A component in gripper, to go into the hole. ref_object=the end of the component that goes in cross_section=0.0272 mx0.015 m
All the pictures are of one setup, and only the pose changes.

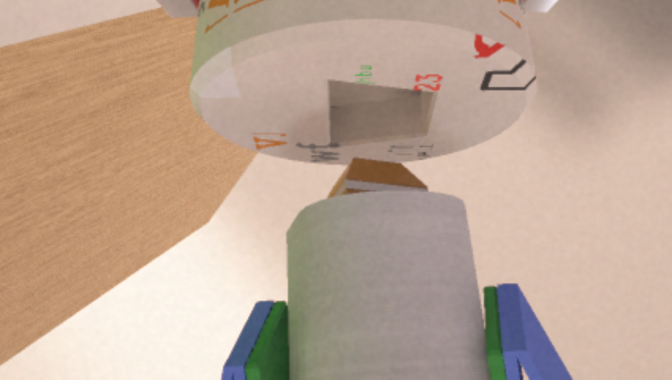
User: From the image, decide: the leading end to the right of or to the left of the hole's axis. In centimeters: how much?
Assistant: left, 0.24 cm
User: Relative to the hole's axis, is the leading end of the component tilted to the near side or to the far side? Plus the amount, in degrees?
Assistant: 0°
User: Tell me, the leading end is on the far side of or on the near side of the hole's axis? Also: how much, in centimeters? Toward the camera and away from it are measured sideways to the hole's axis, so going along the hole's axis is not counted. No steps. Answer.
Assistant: far side, 0.13 cm
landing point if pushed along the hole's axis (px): [365, 119]

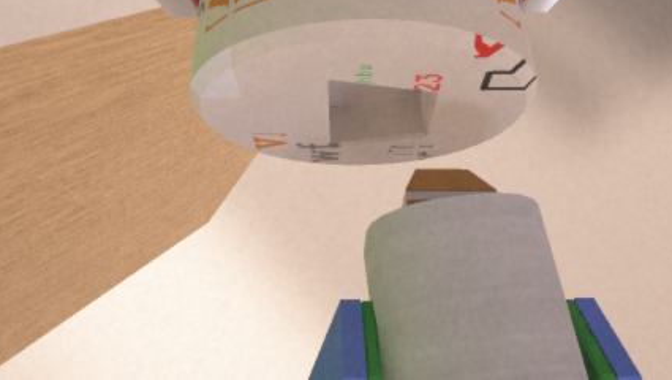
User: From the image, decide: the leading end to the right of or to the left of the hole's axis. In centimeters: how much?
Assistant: right, 0.95 cm
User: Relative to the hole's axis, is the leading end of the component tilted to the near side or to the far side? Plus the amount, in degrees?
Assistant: far side, 3°
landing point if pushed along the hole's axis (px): [430, 114]

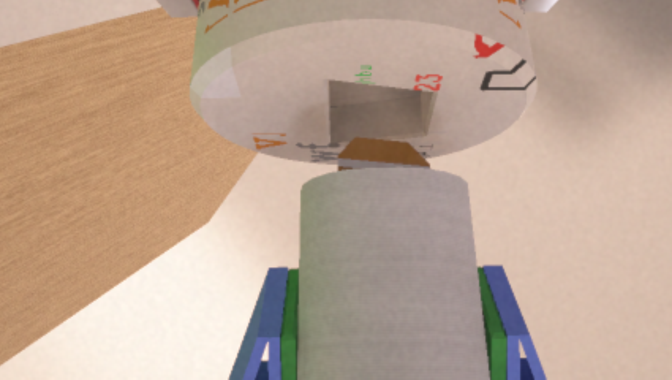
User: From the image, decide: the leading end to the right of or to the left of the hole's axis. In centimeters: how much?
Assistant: 0.00 cm
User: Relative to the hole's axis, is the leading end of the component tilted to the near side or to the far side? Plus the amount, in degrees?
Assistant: 0°
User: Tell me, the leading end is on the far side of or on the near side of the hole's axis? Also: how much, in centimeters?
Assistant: 0.00 cm
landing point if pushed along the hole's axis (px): [378, 116]

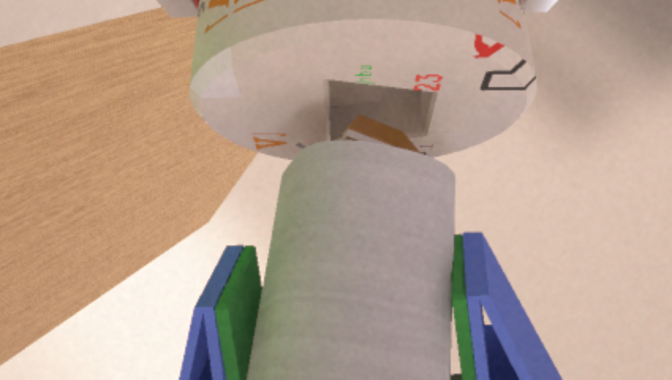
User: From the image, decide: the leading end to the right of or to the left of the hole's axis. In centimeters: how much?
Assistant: left, 0.19 cm
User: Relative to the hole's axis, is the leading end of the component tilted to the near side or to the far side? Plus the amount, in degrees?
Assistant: far side, 2°
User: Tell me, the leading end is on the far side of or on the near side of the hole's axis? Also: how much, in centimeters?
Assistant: far side, 0.30 cm
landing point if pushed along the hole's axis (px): [368, 122]

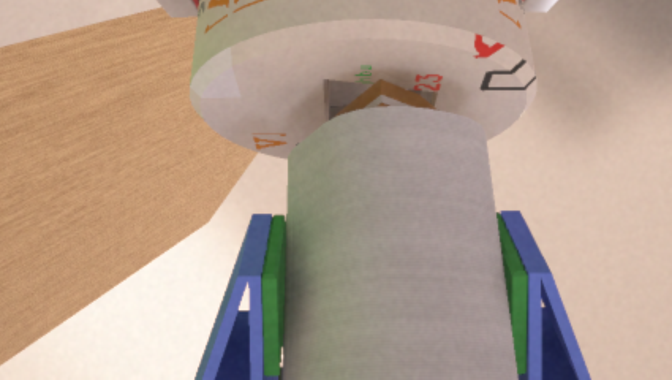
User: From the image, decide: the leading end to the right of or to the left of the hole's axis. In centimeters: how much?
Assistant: right, 0.05 cm
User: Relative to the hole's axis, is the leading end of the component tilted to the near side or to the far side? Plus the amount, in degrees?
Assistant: 0°
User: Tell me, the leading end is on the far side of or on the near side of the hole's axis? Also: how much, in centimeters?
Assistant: near side, 0.73 cm
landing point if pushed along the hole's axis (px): [380, 100]

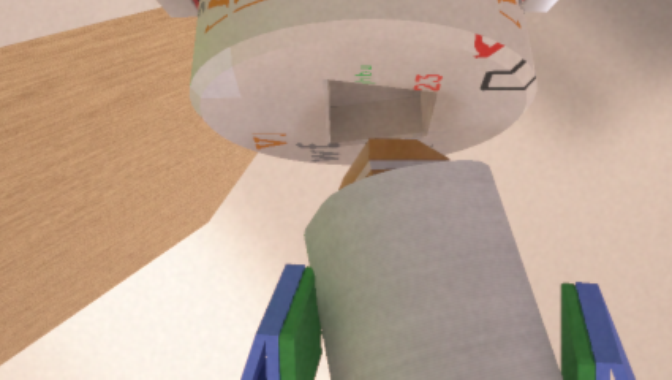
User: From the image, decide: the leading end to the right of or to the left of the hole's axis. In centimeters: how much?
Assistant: right, 0.02 cm
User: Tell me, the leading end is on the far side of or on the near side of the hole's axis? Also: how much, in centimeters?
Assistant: near side, 0.64 cm
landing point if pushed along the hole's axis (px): [379, 102]

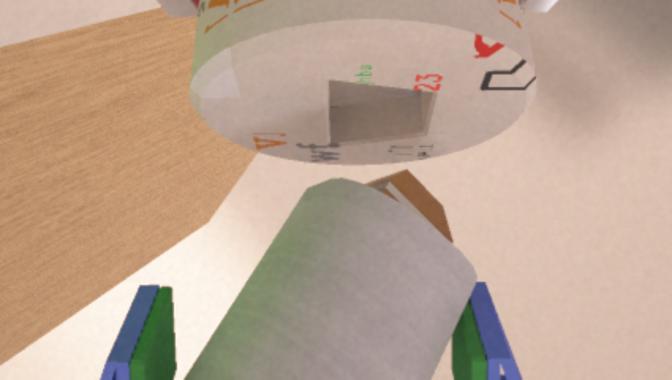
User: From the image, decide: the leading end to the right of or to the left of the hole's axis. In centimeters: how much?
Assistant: right, 0.44 cm
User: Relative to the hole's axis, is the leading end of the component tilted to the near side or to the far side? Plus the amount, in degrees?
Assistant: far side, 6°
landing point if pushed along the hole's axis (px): [402, 115]

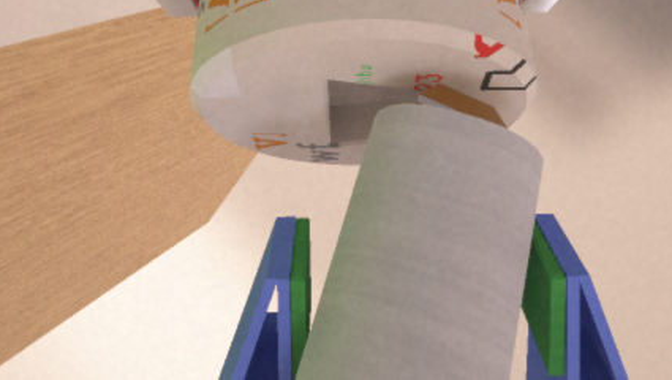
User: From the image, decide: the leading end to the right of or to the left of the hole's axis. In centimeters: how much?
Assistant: right, 1.48 cm
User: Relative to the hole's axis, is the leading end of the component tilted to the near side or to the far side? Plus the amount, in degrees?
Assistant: far side, 3°
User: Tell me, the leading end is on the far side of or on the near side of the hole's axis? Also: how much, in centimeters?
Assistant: near side, 0.44 cm
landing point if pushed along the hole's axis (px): [461, 102]
